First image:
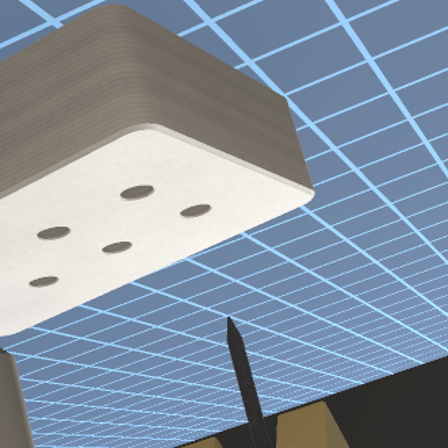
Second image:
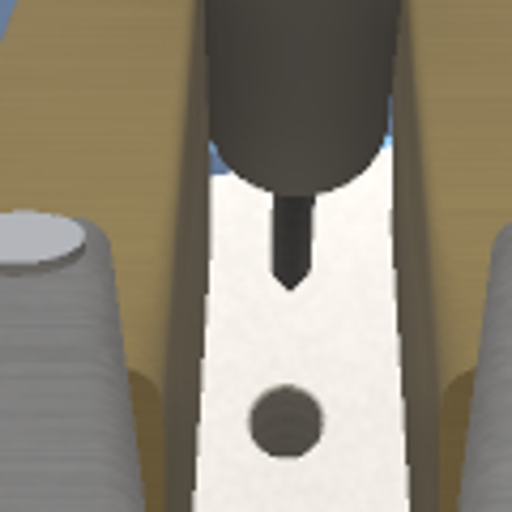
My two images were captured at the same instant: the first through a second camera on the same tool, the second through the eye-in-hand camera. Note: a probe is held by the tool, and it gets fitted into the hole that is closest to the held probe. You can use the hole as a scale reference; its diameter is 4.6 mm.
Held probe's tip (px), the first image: (228, 316)
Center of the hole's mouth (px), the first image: (195, 211)
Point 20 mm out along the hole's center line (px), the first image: (230, 337)
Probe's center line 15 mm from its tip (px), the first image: (254, 414)
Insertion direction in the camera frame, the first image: [-0.27, -0.94, 0.22]
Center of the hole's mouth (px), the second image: (286, 422)
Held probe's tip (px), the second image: (289, 289)
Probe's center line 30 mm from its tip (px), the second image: (300, 57)
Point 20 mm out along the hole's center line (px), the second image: (284, 311)
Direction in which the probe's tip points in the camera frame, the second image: [-0.02, 0.44, 0.90]
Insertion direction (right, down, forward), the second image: [0.00, 0.41, 0.91]
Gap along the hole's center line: 16 mm
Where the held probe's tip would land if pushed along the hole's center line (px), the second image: (290, 380)
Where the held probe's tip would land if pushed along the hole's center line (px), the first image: (201, 216)

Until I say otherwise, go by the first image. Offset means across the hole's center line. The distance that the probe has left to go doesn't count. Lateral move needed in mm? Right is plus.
-1 mm

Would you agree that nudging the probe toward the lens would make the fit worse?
No

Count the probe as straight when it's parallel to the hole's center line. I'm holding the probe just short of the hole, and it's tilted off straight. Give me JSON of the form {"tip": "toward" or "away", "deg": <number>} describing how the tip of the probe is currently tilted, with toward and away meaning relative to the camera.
{"tip": "toward", "deg": 2.4}

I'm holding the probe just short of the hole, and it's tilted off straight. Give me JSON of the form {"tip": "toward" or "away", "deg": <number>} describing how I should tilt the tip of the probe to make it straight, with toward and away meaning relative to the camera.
{"tip": "away", "deg": 2.4}
